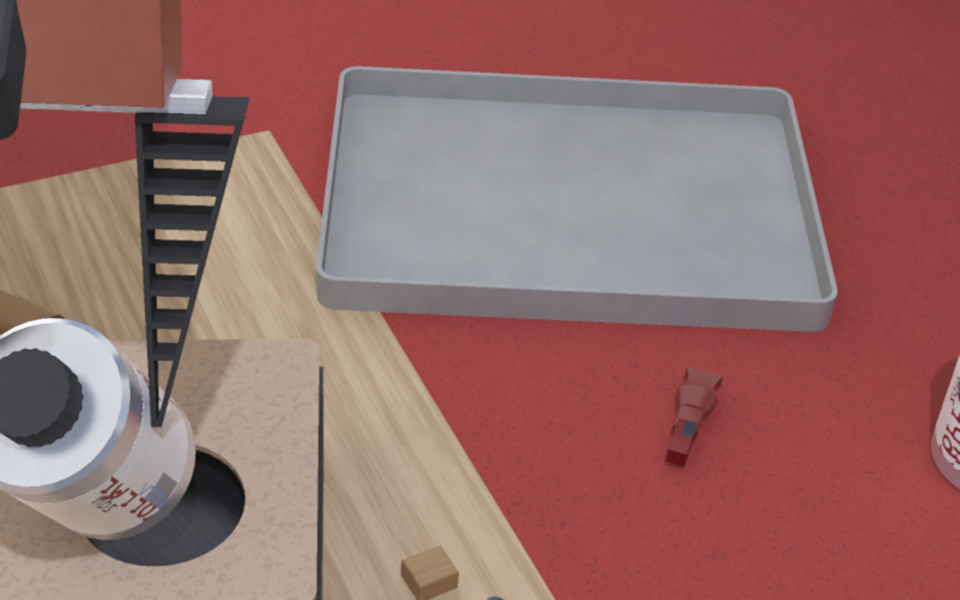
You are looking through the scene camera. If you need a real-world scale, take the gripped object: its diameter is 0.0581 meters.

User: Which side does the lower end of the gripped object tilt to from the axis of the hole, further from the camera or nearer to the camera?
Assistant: Further
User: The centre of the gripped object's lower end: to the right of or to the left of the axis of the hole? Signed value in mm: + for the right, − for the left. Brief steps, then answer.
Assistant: Lower end at (118, 460), hole at (161, 501)
Gap along the axis ≈ 23.6 mm
Pushed straight in, it lands at (124, 504)
Its miss has a component of 38.0 px to the left
Scale that way ≈ 2.78 px/mm
Offset = 38.0 / 2.78 = 13.7 mm
Answer: -13.7
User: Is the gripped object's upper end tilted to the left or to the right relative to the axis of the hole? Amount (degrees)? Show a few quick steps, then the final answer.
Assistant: Lower end at (118, 460)
50 mm back along its center line: (66, 422)
If it were straight, that would be at (105, 359)
The difference has a component of 45.1 px to the left
At about 3.08 px/mm, that's 45.1 / 3.08 = 14.6 mm
Its upper end leans asin(14.6 / 50) = 17° that way, so its lower end points to the right
Answer: Left, 17°
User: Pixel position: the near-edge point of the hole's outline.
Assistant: (170, 565)
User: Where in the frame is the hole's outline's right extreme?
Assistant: (244, 490)
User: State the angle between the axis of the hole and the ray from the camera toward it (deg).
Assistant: 42°
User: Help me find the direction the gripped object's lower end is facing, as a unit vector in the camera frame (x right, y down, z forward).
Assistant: [0.14, 0.34, 0.93]
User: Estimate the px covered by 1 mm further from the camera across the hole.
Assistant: 2.0
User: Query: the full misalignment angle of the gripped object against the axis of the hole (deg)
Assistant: 31°
